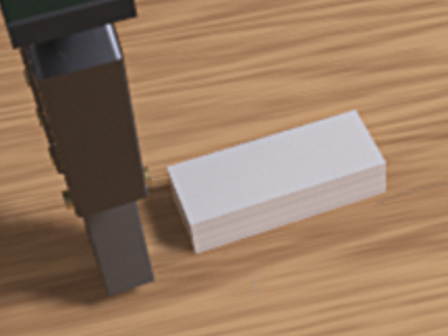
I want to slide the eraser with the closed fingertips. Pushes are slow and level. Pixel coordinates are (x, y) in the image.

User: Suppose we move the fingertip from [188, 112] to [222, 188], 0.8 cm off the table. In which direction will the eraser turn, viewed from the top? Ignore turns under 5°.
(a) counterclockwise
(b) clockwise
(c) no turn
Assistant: a
